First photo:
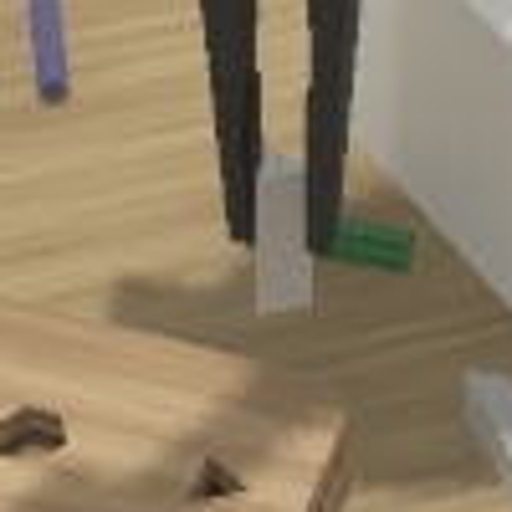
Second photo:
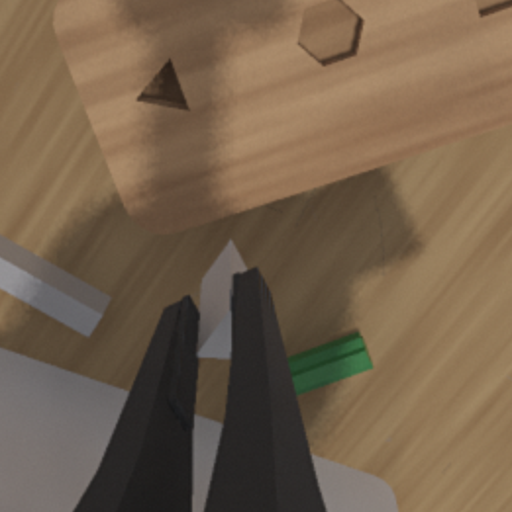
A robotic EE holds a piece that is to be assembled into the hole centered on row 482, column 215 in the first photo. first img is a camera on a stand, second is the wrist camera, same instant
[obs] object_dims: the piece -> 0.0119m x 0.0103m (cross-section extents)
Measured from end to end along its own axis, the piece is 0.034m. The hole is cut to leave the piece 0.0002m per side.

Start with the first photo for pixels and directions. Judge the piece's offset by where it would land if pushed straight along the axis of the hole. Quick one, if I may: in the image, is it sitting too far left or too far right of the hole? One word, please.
right

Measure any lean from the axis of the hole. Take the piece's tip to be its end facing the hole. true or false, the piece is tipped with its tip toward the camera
true

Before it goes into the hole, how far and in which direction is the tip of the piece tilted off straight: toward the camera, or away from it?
5.1° toward the camera

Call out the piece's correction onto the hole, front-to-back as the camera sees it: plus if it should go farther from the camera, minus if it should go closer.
-39 mm

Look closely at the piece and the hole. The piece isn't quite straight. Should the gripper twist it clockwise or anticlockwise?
clockwise
